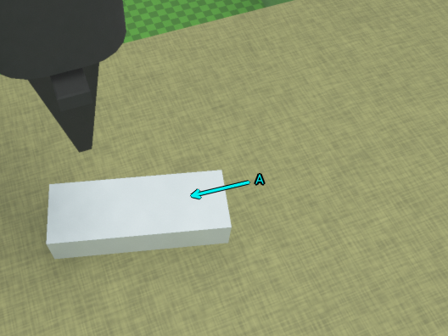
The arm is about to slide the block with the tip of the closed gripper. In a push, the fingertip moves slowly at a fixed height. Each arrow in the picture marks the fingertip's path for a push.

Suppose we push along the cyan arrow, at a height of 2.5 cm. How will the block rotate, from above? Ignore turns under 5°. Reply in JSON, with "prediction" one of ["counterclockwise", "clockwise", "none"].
{"prediction": "none"}

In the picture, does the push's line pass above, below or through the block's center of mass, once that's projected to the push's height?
Through it

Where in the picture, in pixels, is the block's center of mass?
(139, 213)

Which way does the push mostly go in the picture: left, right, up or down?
left
